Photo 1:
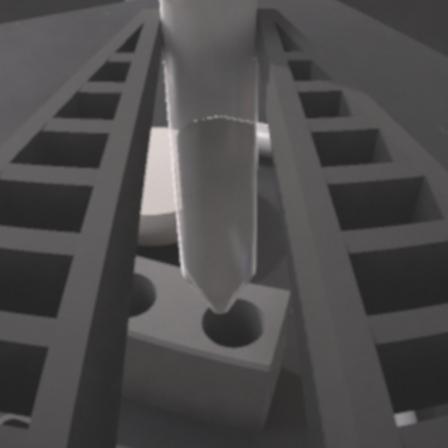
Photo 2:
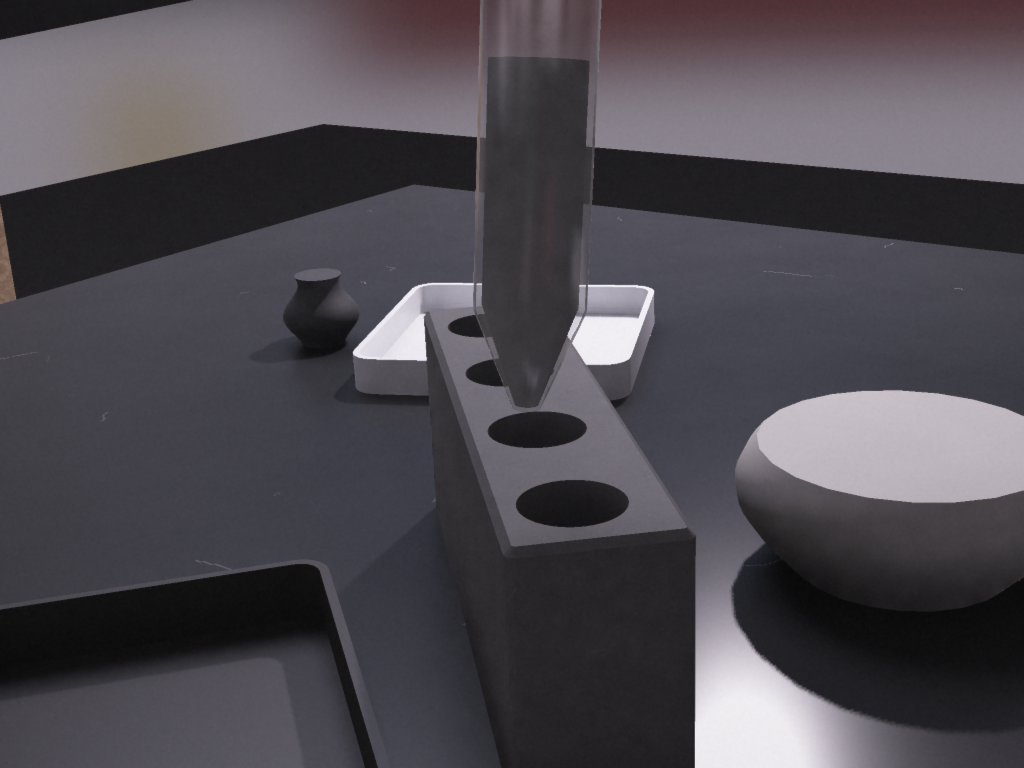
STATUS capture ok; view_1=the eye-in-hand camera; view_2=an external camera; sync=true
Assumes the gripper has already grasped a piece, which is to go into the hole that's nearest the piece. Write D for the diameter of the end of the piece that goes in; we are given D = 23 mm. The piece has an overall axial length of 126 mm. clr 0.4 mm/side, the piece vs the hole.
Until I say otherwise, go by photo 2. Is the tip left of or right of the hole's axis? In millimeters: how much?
left, 9 mm

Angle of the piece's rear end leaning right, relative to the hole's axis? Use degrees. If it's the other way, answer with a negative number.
4

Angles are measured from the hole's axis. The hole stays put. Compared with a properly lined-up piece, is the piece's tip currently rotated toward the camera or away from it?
The tip is rotated 4° toward the camera.

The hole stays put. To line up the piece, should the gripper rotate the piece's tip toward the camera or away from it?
Rotate the tip 4° away from the camera.
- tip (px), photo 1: (220, 307)
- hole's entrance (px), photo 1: (233, 322)
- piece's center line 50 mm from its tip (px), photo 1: (215, 194)
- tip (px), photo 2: (526, 408)
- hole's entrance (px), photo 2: (572, 502)
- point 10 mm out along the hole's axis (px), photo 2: (570, 458)
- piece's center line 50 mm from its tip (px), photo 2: (535, 163)
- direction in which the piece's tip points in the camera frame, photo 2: [-0.03, 0.96, 0.27]
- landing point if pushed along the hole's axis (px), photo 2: (530, 501)
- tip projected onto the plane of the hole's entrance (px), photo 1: (220, 338)

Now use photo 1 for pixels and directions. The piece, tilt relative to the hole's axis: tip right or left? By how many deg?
right, 2°
